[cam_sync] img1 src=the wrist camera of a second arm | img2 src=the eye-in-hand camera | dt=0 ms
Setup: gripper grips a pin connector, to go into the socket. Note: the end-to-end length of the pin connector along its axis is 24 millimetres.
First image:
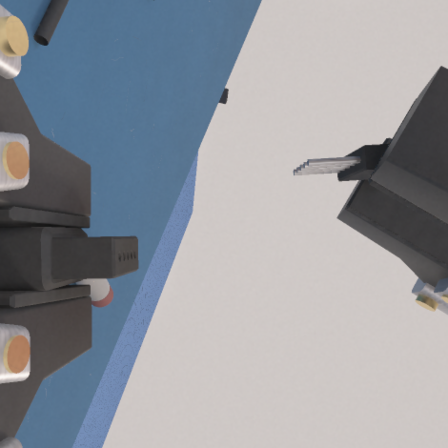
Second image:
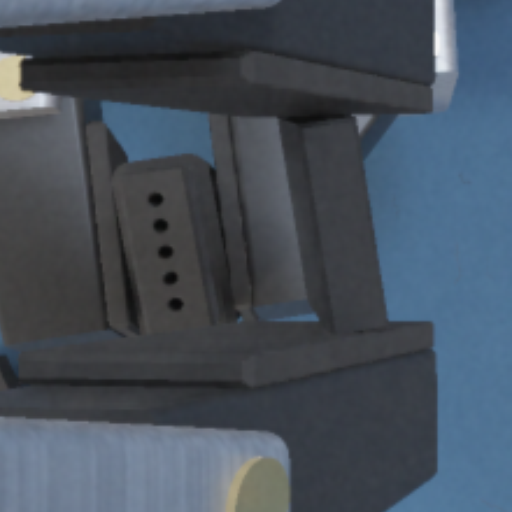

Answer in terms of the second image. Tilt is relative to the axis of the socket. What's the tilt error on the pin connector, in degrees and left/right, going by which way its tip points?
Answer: 5° left
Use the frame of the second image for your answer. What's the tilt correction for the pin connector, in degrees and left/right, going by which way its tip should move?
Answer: 5° right
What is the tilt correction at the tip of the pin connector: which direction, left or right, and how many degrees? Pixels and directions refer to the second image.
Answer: Right, 5°
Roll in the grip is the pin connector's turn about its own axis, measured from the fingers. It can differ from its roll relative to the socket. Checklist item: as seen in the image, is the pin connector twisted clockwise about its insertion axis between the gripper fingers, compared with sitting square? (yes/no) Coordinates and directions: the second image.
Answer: No
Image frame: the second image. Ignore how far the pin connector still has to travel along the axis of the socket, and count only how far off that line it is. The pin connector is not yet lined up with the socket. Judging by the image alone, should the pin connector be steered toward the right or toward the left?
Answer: Toward the left
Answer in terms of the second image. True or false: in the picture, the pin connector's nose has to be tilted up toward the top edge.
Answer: False
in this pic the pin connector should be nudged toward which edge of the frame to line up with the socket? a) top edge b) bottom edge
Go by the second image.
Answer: b
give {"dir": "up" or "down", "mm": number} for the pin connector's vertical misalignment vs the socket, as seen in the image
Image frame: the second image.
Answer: {"dir": "up", "mm": 4.7}
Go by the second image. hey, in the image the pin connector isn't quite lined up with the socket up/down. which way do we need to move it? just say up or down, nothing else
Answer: down
